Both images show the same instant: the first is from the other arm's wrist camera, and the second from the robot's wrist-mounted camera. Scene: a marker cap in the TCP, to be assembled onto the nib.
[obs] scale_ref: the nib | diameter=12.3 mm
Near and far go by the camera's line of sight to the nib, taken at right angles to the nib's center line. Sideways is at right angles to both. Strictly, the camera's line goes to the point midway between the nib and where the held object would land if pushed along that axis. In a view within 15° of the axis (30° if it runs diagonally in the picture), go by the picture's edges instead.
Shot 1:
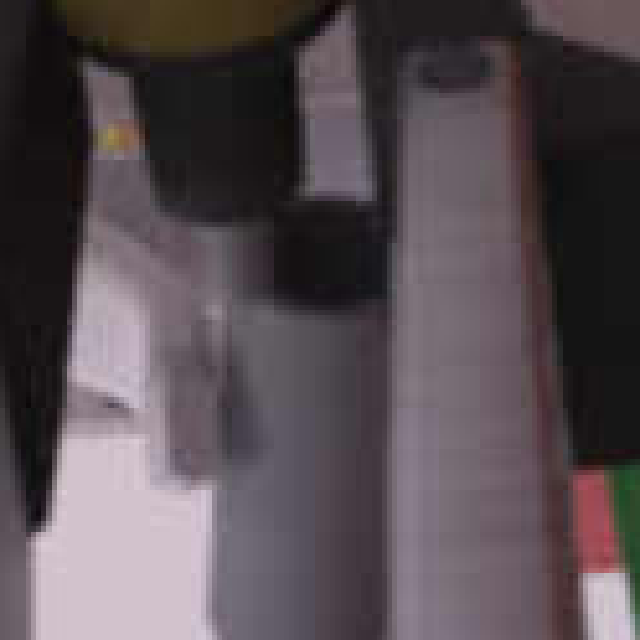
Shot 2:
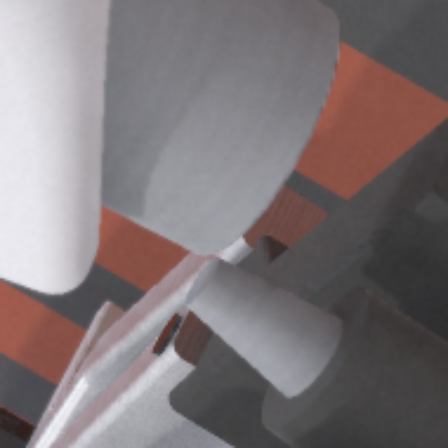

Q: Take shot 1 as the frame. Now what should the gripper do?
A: Swing the marker cap's tail end 9 deg right, pivoting on its leading end. Shift the marker cap 7 mm left and 7 mm to the near side. Then slide it straight on.

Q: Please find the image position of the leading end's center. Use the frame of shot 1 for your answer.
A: [331, 252]

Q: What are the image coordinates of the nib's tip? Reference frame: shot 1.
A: [244, 290]

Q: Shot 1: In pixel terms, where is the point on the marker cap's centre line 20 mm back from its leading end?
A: [316, 465]

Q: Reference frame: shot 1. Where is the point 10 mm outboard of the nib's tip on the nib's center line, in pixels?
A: [260, 404]

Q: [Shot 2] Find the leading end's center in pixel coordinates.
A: [263, 136]

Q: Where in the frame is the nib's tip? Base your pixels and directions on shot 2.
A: [201, 281]

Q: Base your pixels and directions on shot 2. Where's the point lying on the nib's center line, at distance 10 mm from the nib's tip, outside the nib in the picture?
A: [73, 192]

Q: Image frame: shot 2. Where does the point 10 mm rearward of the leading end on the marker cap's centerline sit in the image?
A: [120, 56]

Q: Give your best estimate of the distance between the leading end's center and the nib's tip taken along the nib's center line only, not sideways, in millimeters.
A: 2

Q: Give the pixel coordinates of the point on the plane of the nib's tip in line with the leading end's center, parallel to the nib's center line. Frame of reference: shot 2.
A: [295, 159]

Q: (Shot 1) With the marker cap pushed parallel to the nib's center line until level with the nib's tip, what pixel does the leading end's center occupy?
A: [328, 224]

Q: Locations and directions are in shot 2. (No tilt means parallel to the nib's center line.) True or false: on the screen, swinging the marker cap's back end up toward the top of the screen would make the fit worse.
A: False

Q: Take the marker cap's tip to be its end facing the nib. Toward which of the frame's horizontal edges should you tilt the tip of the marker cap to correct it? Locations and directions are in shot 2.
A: Toward the bottom edge
